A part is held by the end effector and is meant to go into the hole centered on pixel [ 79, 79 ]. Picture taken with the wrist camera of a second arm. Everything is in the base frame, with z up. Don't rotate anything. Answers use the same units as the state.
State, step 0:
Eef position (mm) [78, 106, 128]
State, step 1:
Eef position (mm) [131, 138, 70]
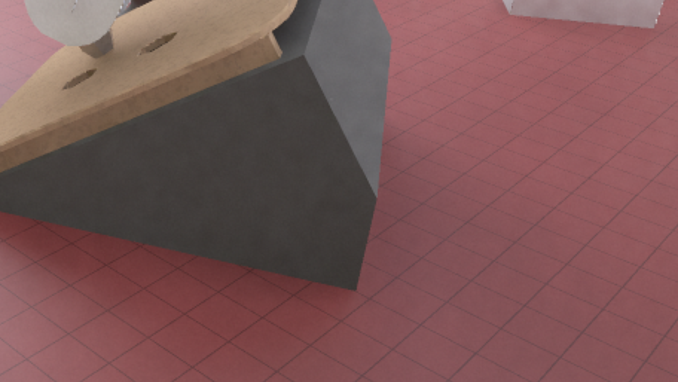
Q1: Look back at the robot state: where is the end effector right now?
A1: [131, 138, 70]

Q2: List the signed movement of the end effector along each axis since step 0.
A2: [53, 32, -58]

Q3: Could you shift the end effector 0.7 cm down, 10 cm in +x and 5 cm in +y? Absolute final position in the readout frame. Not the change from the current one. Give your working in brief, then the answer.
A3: Now at [131, 138, 70]
Move by [100, 50, -7]
x: 131 + 100 = 231
y: 138 + 50 = 188
z: 70 - 7 = 63
=> [231, 188, 63]
